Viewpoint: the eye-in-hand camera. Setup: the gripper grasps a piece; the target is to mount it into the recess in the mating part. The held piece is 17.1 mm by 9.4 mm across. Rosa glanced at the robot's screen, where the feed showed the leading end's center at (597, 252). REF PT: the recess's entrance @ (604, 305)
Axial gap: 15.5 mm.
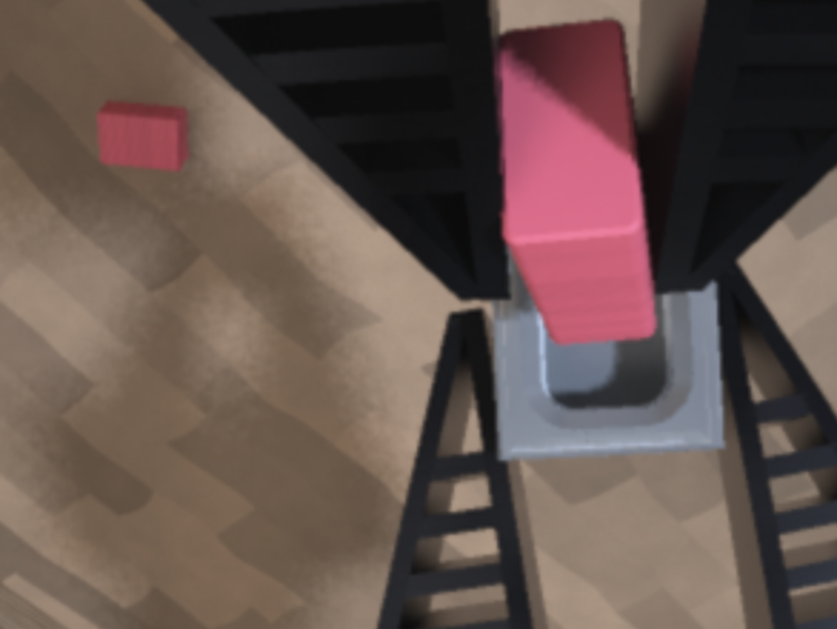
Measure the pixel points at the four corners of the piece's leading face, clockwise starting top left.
(541, 172), (641, 162), (656, 338), (550, 346)
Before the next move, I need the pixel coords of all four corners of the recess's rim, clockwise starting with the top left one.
(532, 206), (664, 199), (676, 405), (542, 412)
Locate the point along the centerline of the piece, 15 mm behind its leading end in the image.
(580, 183)
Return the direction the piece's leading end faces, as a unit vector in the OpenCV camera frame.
[0.16, 0.31, 0.94]
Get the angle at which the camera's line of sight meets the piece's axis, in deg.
22
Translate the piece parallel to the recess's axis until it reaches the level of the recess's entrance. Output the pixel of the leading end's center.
(596, 270)
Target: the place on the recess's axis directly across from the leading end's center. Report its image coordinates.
(606, 292)
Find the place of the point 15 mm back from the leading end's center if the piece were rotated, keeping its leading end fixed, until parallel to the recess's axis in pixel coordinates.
(598, 227)
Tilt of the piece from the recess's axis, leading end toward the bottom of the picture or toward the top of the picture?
Down
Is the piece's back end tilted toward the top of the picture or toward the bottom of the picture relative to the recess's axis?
Up
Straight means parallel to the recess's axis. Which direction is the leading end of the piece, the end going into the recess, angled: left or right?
right
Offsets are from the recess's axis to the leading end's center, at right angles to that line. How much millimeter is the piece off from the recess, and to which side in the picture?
0.8 mm to the left
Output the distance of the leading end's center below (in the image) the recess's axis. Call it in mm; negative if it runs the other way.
-3.7
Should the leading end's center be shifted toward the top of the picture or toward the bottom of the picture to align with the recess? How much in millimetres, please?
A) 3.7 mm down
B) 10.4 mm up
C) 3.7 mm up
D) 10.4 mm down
A
